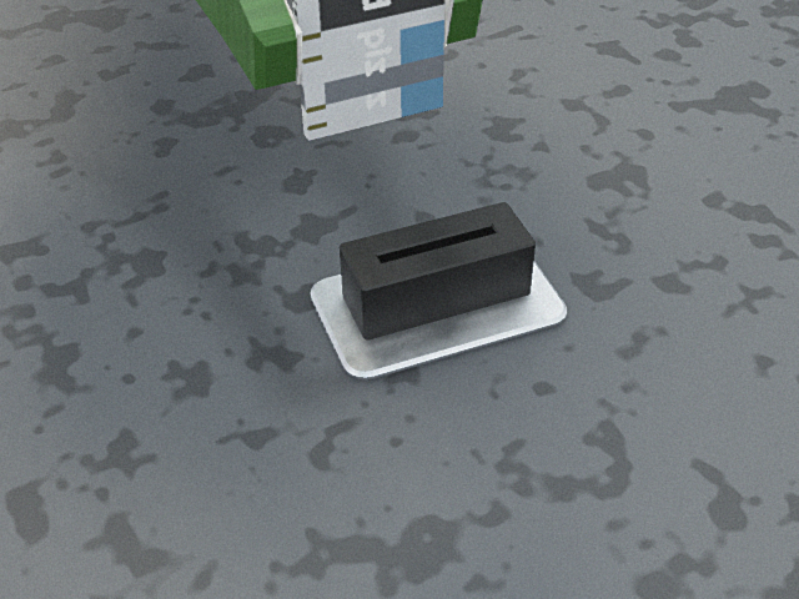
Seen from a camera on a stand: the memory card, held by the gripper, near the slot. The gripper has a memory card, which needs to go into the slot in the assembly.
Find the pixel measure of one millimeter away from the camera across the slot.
3.3

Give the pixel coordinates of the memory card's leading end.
(374, 121)

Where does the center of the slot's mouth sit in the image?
(437, 243)

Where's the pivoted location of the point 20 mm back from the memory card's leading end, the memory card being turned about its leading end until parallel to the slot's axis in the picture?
(370, 12)

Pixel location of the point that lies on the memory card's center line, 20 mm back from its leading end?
(370, 11)

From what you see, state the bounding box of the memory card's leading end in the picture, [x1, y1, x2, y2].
[304, 101, 442, 141]

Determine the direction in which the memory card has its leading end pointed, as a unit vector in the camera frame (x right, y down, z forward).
[0.02, 0.73, 0.68]

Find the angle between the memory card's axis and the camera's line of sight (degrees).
56°

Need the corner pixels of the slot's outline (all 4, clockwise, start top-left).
(377, 254), (491, 224), (496, 231), (381, 262)

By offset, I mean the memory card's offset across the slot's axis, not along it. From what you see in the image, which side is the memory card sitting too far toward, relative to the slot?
The left

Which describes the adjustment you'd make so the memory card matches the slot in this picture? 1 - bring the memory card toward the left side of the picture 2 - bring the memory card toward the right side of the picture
2

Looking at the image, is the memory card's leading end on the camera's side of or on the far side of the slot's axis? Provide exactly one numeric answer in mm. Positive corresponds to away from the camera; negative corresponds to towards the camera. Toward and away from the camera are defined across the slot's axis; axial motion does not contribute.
-11.1

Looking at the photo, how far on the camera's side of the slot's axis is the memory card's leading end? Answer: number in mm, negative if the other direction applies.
11.1

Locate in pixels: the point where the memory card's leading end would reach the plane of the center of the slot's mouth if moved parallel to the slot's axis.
(379, 282)

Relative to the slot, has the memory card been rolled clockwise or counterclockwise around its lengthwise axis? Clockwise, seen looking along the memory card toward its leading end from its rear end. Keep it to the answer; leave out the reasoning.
Counterclockwise

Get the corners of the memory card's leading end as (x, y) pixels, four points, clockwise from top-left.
(304, 134), (437, 101), (442, 107), (308, 141)

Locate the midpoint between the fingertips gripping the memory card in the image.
(375, 41)
